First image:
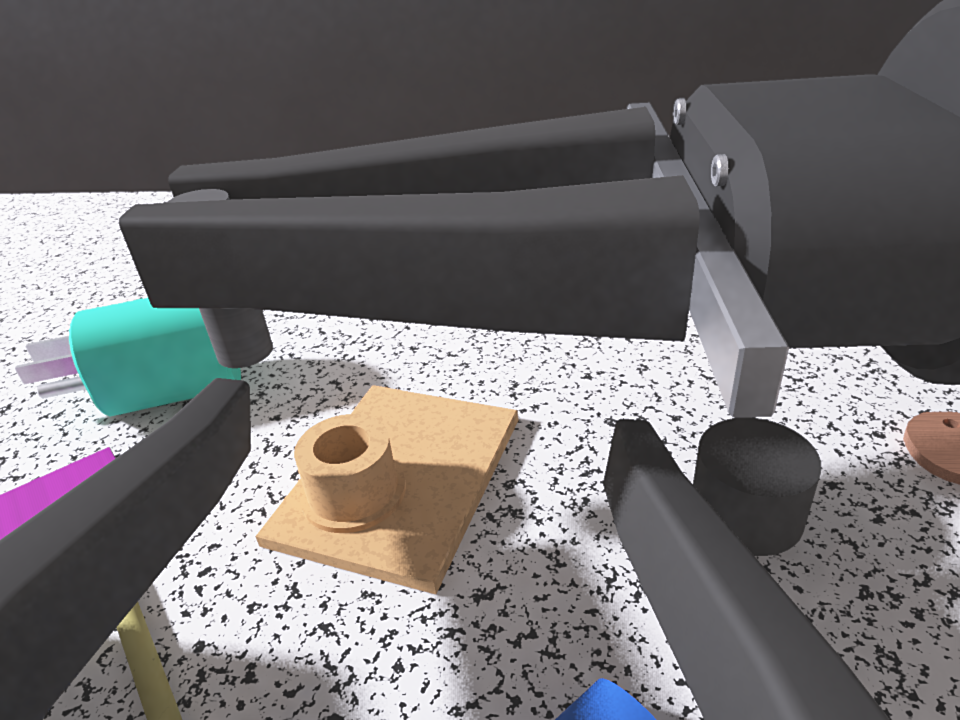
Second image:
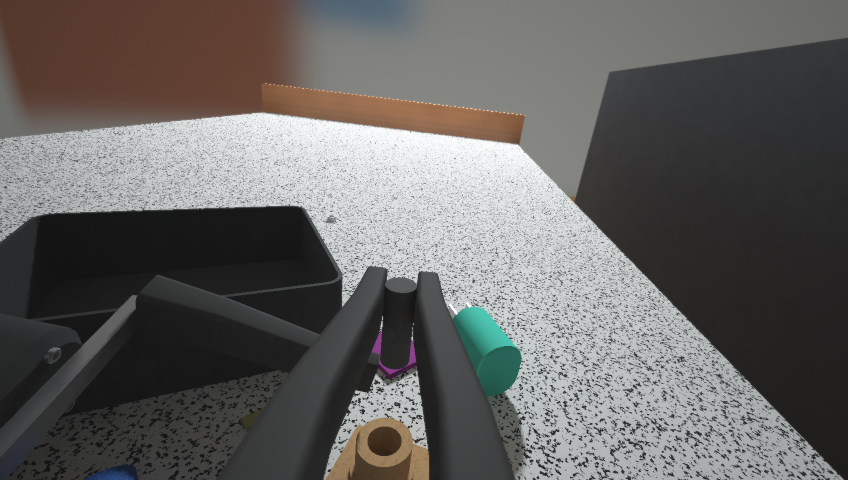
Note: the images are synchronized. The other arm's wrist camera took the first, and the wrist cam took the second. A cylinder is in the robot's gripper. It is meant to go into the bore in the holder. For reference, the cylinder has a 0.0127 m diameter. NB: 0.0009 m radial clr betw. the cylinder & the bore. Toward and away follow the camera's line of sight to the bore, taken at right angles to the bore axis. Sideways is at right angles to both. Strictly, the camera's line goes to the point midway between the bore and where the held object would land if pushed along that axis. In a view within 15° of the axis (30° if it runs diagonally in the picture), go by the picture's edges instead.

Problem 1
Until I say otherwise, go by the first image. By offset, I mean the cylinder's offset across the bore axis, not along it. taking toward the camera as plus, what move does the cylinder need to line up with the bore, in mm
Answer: +7.9 mm
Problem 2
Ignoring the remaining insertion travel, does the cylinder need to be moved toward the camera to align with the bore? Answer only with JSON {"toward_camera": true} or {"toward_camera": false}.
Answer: {"toward_camera": true}
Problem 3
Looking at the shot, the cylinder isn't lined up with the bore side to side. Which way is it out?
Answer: Left
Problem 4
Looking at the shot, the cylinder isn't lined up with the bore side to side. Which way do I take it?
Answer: Right
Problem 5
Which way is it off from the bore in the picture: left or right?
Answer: Left
